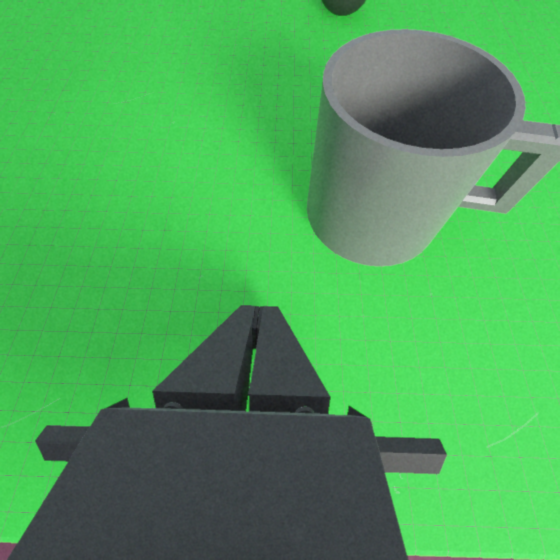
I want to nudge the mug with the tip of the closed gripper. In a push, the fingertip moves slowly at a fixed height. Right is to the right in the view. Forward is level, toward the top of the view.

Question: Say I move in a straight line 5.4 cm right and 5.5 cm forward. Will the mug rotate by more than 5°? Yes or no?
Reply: No
